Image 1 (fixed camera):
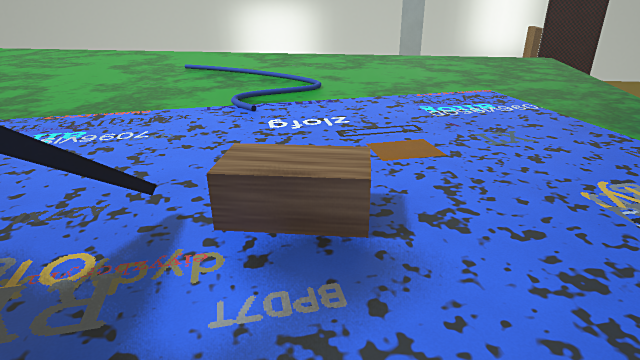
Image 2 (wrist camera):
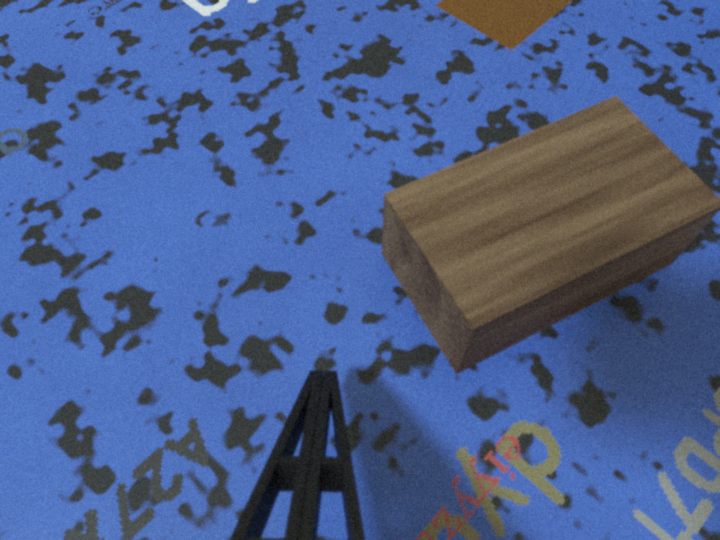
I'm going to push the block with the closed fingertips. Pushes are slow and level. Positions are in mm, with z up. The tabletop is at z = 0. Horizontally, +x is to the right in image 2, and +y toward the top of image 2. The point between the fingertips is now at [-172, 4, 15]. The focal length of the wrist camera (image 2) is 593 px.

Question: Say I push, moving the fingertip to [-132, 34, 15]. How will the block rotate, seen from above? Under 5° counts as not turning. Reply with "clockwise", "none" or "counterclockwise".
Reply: none

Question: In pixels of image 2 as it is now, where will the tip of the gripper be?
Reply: [493, 258]

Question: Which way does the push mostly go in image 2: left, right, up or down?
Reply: right

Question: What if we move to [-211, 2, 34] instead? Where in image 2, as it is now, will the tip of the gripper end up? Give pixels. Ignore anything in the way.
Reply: [104, 359]

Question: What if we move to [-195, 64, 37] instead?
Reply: [226, 104]

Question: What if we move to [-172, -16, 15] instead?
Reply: [320, 478]
